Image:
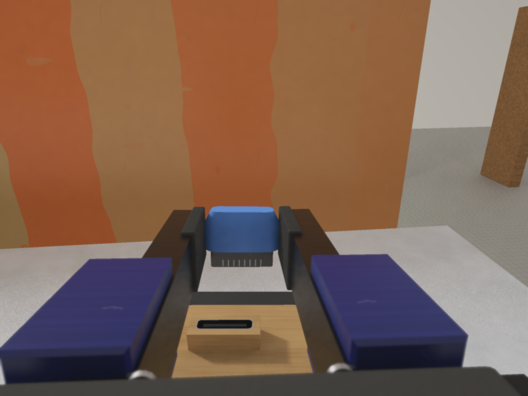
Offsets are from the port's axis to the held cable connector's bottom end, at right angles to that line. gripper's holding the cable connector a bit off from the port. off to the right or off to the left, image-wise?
to the right

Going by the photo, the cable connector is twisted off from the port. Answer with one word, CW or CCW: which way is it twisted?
CCW

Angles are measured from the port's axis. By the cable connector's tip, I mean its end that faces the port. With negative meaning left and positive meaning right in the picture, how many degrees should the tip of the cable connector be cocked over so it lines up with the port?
3°

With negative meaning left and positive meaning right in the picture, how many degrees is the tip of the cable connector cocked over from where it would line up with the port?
-3°

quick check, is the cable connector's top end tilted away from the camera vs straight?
yes

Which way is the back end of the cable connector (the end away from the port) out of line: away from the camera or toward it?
Away from the camera

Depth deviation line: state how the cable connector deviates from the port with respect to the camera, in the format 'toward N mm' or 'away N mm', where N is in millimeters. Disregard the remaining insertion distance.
toward 9.7 mm
